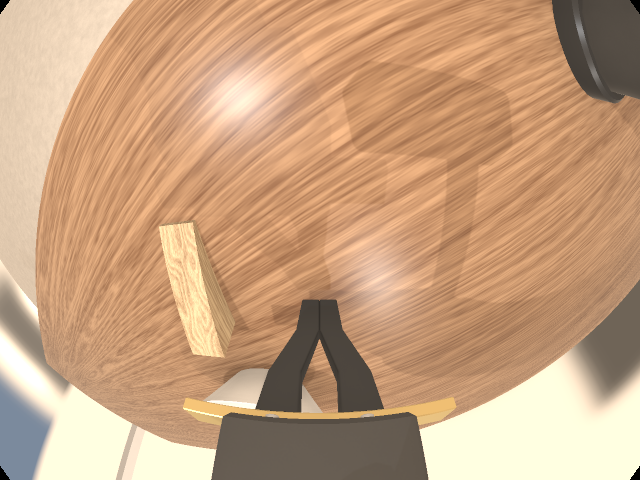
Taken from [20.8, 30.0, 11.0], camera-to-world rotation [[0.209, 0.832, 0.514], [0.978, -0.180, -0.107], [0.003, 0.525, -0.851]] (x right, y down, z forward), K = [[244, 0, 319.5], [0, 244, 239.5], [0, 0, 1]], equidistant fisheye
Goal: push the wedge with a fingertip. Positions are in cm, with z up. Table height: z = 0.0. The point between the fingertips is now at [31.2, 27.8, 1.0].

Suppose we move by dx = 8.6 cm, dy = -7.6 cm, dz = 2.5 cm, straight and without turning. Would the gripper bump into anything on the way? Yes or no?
Yes

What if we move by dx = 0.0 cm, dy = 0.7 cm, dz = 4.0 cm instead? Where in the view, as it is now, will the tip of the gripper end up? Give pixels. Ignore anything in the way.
[334, 363]

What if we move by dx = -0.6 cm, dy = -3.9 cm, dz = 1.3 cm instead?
[251, 323]

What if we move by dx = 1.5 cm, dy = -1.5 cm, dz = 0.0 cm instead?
[301, 323]
